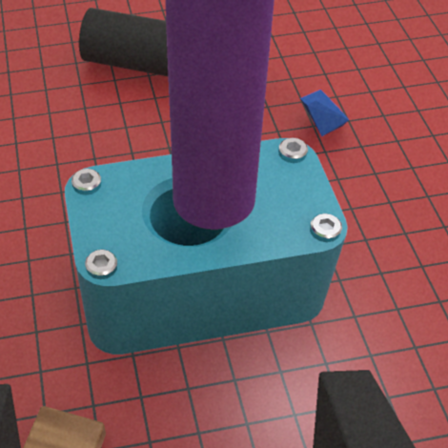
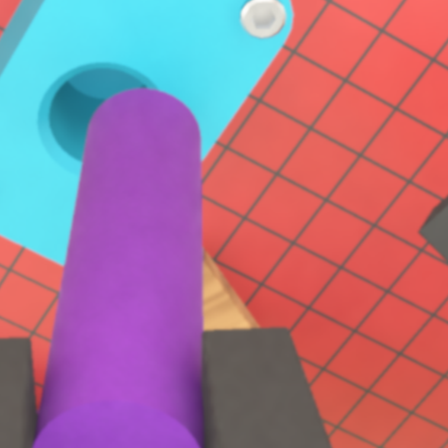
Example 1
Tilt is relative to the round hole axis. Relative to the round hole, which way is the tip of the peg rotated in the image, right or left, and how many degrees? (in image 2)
Right, 3 degrees
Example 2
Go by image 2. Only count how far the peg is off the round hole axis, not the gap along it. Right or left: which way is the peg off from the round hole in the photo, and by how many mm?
Right, 6.4 mm
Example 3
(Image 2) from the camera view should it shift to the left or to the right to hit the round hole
to the left
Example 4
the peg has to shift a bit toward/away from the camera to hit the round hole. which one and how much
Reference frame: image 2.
away, 1.4 mm
